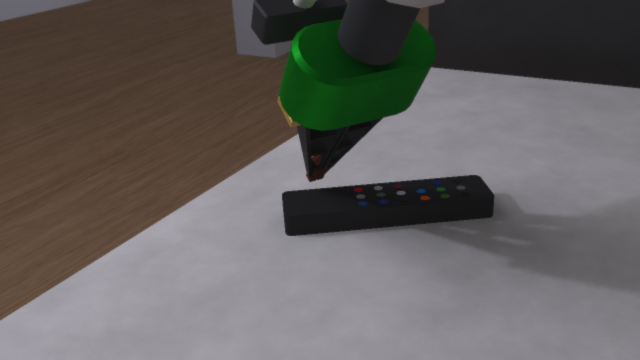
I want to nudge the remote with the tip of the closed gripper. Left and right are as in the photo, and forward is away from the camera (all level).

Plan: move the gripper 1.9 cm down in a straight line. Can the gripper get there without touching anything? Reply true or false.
false
